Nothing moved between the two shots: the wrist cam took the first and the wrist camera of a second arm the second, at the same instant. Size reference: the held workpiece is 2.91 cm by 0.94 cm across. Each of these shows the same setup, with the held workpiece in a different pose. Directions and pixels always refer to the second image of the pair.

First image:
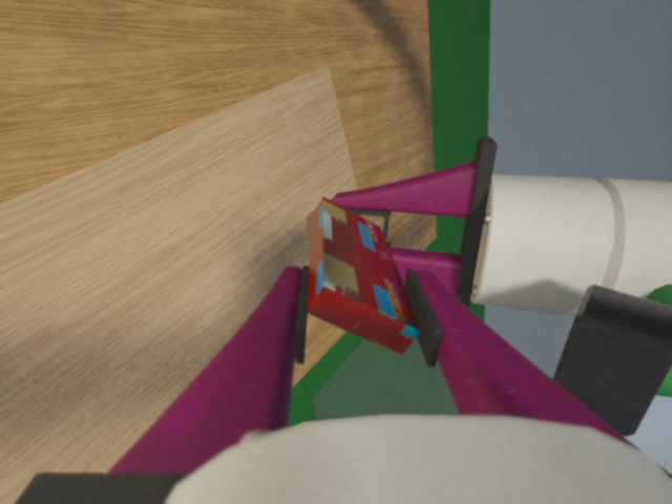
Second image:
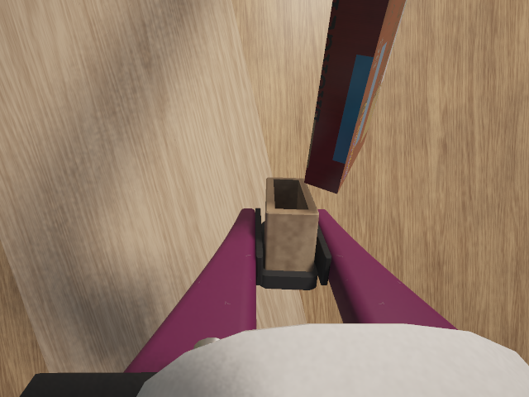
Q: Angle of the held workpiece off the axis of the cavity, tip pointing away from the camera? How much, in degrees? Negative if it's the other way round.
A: 21

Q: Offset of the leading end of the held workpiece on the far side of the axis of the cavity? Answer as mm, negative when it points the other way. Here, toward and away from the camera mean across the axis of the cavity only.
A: -5.2

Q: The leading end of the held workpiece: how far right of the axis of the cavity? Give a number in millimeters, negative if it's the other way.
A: 14.4

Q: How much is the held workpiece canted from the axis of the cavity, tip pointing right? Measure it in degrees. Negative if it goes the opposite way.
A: -4

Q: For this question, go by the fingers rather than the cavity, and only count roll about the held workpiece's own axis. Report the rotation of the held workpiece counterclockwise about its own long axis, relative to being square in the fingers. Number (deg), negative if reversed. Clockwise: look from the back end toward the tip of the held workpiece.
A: -27
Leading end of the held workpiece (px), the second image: (336, 161)
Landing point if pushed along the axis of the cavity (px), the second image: (331, 201)

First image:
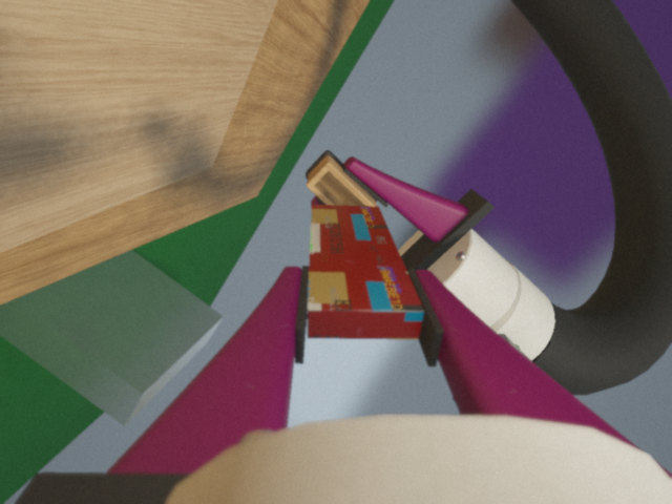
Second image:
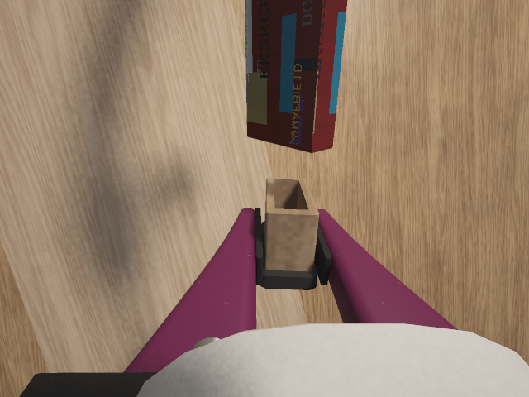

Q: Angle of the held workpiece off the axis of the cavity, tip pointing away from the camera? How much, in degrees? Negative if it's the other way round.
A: 3

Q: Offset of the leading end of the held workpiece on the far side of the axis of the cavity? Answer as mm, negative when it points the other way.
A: -1.1

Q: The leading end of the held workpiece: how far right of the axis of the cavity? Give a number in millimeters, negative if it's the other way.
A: -1.7

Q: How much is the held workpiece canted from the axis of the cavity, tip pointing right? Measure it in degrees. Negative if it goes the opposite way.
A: 1

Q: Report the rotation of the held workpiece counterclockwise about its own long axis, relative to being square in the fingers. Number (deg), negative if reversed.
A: 0
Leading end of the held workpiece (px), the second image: (286, 142)
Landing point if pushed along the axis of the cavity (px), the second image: (283, 193)

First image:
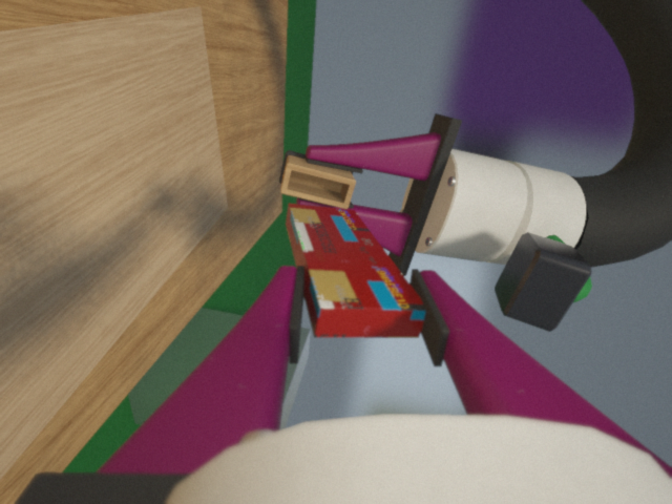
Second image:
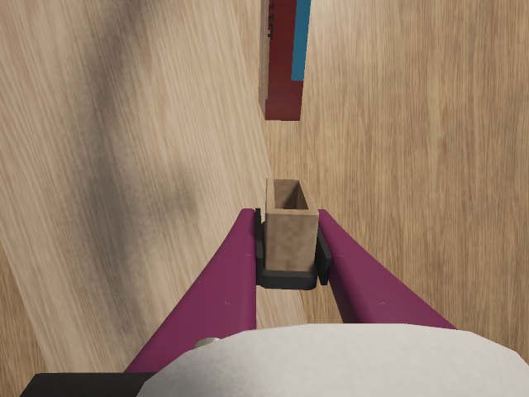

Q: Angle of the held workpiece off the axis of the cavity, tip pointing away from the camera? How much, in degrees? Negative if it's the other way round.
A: 7

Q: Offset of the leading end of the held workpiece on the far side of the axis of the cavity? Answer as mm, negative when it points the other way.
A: -1.1

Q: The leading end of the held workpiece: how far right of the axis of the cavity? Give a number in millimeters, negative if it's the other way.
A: -5.5

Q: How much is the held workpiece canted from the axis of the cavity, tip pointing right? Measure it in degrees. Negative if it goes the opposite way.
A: -1

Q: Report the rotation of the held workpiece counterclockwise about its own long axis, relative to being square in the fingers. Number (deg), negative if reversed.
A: -8
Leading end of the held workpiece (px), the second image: (276, 109)
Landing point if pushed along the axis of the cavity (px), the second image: (272, 192)

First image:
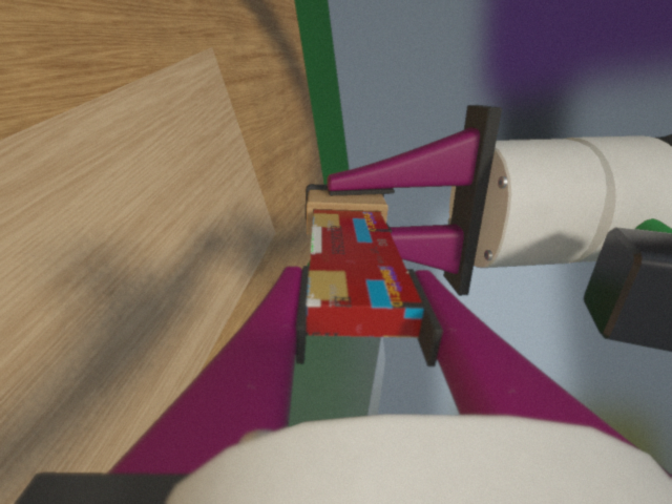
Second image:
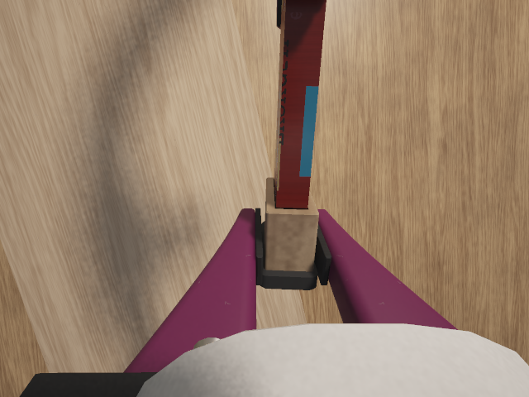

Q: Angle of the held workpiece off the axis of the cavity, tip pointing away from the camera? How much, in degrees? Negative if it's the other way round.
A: 0

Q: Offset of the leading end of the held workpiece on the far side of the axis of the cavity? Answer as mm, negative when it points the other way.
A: 0.0

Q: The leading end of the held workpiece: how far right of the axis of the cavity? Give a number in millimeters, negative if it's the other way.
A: 0.0

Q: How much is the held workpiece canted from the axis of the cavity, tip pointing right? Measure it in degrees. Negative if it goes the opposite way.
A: 0

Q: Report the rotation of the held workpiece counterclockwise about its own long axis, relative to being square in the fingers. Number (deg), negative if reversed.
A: 0
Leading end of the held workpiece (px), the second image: (288, 191)
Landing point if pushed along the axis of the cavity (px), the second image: (288, 192)
